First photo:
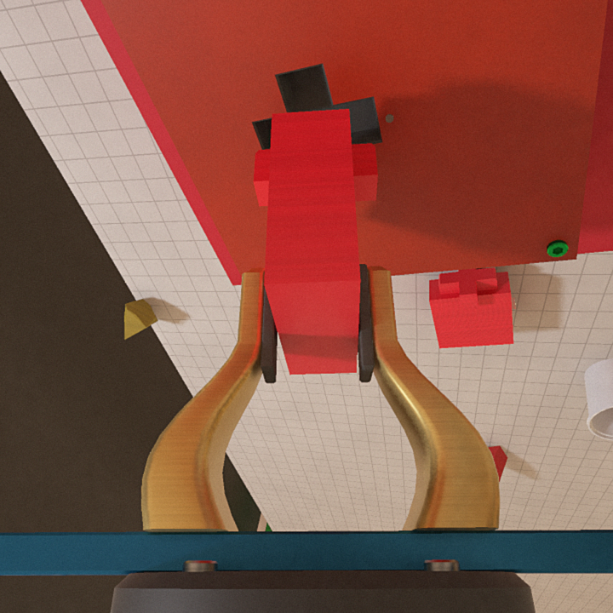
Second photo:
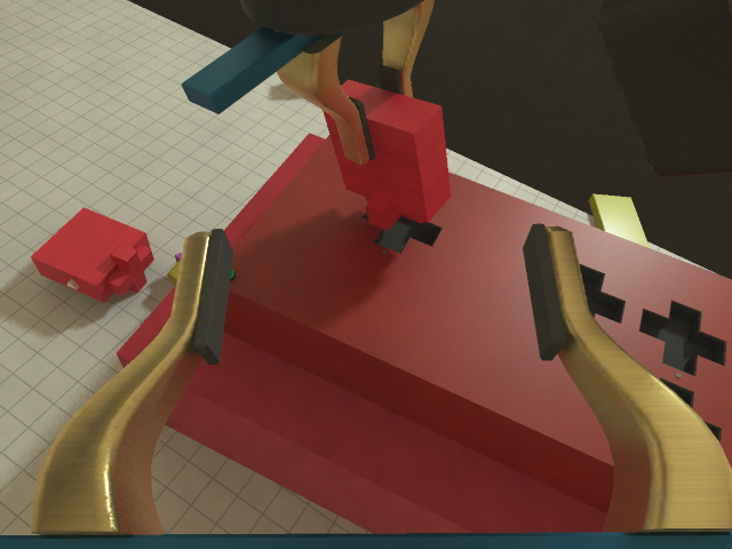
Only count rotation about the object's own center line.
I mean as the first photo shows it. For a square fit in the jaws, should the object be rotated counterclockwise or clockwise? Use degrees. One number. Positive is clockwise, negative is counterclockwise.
3
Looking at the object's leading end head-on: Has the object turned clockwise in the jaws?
yes
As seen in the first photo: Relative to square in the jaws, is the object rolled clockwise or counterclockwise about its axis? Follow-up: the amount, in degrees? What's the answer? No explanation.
counterclockwise, 3°
